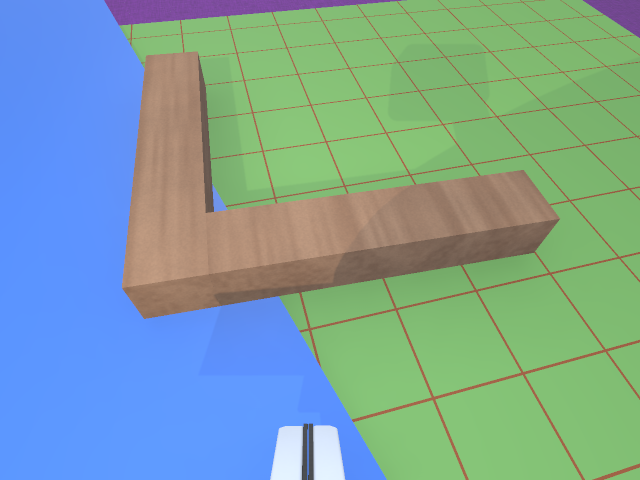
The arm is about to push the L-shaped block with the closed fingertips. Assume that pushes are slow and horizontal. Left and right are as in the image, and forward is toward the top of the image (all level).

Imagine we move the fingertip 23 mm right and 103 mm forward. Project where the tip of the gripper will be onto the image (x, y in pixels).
(367, 162)

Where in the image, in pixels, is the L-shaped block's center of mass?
(264, 191)

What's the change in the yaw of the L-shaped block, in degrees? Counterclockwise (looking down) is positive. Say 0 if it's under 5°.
29

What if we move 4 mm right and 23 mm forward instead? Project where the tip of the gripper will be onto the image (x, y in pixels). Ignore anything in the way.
(322, 348)

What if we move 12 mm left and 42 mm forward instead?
(271, 291)
